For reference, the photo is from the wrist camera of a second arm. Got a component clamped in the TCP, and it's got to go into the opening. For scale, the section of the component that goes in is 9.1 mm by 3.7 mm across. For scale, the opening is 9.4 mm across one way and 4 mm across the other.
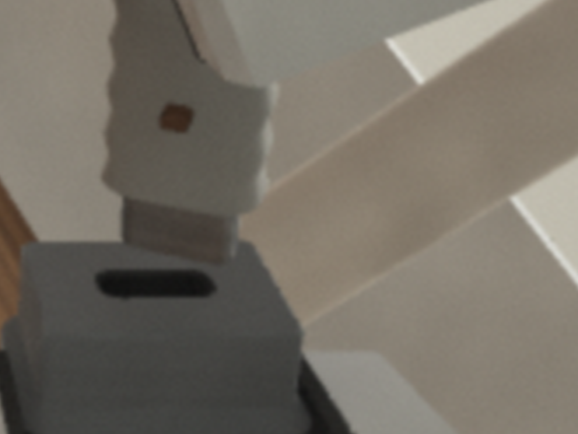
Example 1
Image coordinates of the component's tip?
(177, 244)
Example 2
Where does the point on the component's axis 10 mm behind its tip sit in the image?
(187, 136)
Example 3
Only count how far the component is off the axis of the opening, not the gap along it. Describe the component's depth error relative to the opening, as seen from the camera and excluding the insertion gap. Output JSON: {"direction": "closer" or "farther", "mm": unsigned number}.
{"direction": "closer", "mm": 5.5}
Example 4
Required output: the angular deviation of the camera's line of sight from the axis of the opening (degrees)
61°
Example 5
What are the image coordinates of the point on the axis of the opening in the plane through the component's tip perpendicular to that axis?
(160, 212)
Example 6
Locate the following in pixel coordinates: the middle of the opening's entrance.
(154, 283)
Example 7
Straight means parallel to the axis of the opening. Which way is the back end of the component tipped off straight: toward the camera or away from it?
The back end is tipped toward the camera.
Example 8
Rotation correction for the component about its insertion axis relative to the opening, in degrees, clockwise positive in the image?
-25
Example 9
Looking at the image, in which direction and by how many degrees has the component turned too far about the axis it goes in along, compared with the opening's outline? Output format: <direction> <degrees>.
clockwise 25
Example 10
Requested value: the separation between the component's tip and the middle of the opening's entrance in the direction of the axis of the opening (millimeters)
6.9 mm
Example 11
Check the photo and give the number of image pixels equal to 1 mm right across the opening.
12.0
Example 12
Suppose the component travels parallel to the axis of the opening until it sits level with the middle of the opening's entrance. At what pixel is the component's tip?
(170, 318)
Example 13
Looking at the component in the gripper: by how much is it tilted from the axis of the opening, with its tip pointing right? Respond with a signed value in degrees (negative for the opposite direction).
0
